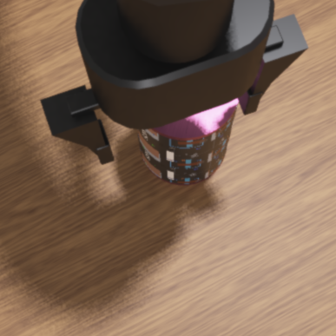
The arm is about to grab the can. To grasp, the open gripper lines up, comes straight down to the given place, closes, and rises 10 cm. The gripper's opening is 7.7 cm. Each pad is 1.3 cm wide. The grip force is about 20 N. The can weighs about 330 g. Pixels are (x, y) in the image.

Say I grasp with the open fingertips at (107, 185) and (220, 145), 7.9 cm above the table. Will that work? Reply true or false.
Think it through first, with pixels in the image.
Way in: a finger hits the can at (233, 112).
Answer: false
